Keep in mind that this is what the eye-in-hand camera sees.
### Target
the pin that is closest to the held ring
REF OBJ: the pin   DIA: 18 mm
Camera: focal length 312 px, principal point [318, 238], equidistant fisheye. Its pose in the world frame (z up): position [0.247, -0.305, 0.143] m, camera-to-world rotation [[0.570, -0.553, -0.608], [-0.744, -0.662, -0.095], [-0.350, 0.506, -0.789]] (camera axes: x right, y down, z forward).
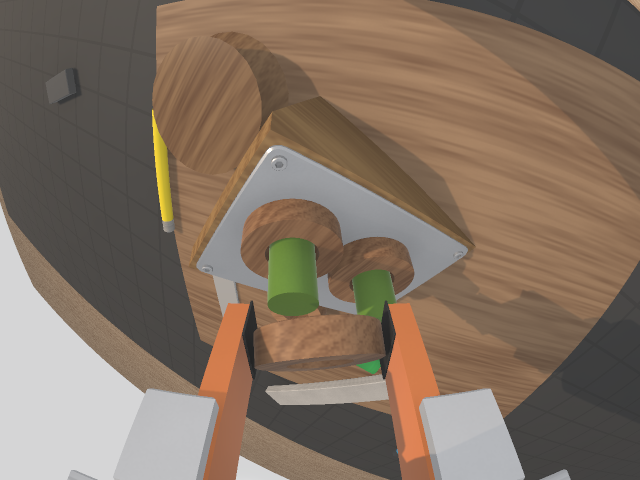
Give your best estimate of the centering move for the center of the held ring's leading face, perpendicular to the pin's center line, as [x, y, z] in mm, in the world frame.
[-8.6, 2.9, 1.7]
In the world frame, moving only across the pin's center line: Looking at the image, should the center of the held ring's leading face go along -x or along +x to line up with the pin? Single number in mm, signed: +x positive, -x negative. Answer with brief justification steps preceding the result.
Move right ≈ -7.5 mm, along [0.56, -0.72, -0.41]
Move to the far side ≈ 5.3 mm, along [-0.83, -0.48, -0.28]
x: -7.5 × 0.56 + 5.3 × -0.83 = -8.6 mm
Answer: -8.6
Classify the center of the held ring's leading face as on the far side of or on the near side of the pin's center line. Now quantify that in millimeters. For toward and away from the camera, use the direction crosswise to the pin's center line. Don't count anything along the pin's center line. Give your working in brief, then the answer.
Leading end at [317, 331], pin at [293, 305]
Gap along the axis ≈ 12.5 mm
Pushed straight on, it lands at [314, 296]
Its miss has a component of 7.3 px to the near side
Scale that way ≈ 1.38 px/mm
Offset = 7.3 / 1.38 = 5.3 mm
Answer: 5.3 mm to the near side
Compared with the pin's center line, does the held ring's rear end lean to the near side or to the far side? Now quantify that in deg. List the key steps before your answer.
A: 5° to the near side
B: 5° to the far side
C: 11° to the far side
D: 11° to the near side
If it were straight, the held ring would be seen about 67° from end-on
It's seen about 78° from end-on
Its rear end leans 78 - 67 = 11° to the far side, so its leading end points to the near side
Answer: C
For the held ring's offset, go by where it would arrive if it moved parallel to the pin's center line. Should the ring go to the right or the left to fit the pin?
It should go to the left.
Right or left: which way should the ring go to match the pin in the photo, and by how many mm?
Left, 7.5 mm
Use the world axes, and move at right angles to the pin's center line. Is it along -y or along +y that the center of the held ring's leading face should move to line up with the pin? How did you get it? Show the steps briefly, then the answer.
Move right ≈ -7.5 mm, along [0.56, -0.72, -0.41]
Move to the far side ≈ 5.3 mm, along [-0.83, -0.48, -0.28]
y: -7.5 × -0.72 + 5.3 × -0.48 = 2.9 mm
Answer: +y
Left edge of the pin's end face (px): [267, 305]
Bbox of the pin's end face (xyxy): [267, 292, 318, 316]
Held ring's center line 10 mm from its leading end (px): [320, 362]
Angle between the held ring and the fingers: 33°
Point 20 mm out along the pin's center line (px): [294, 359]
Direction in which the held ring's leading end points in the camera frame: [-0.09, -0.87, 0.48]
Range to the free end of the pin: 11.0 cm
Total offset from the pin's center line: 9.2 mm
